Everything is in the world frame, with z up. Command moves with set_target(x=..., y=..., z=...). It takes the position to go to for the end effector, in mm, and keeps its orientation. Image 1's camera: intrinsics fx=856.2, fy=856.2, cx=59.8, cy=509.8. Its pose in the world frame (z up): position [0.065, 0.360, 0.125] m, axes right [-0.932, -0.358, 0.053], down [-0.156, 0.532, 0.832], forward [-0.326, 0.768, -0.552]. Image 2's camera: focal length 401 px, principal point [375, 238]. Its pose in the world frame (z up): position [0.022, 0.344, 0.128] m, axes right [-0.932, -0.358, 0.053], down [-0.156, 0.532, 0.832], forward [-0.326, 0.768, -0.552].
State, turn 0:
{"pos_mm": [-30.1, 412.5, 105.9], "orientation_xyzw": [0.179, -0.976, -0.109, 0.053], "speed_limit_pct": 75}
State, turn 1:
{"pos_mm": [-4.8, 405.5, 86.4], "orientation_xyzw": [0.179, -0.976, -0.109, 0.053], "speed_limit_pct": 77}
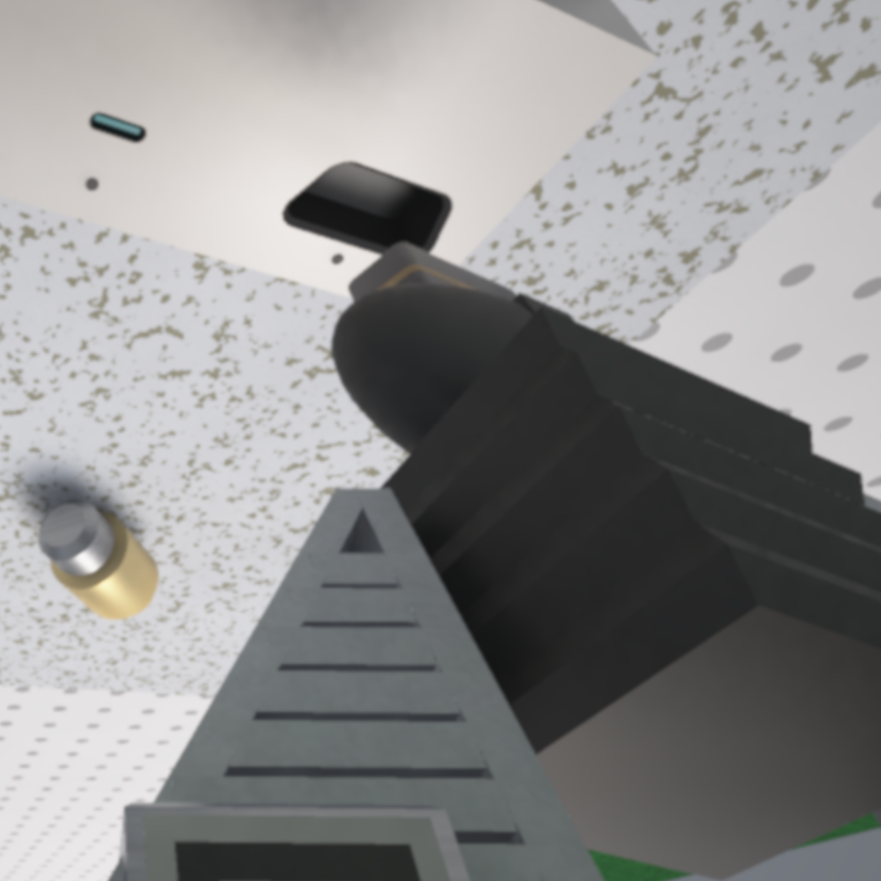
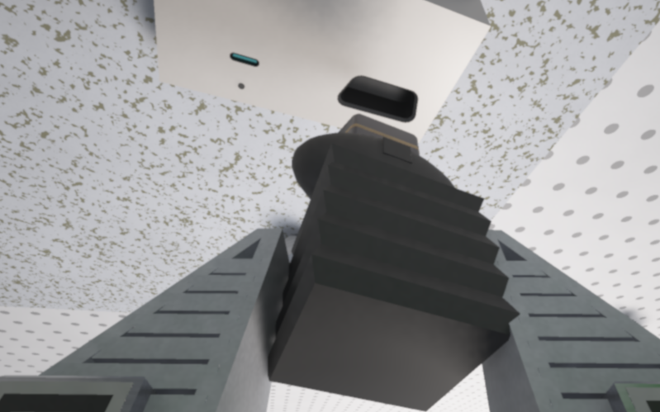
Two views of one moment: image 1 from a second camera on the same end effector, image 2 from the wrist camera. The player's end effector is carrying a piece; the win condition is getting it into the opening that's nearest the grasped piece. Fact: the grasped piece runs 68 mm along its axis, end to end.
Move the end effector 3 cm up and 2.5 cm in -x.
set_target(x=-29.8, y=405.5, z=116.4)

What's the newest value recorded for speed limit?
77%
